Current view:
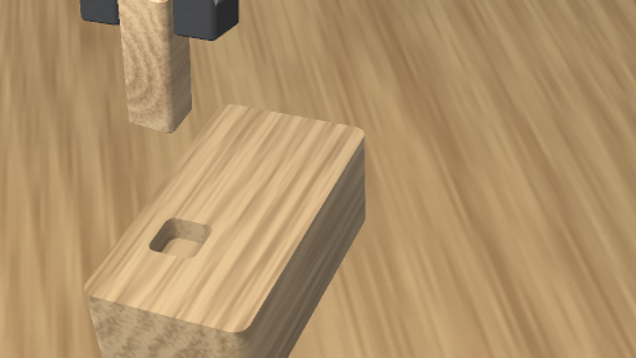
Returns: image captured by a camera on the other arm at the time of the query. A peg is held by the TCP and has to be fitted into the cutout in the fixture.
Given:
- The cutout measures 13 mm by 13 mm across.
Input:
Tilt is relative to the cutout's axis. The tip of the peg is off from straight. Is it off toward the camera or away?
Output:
away

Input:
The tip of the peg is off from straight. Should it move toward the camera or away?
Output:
toward

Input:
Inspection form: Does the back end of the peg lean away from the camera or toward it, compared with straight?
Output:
The back end leans 3° toward the camera.

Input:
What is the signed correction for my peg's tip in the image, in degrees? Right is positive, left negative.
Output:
5°
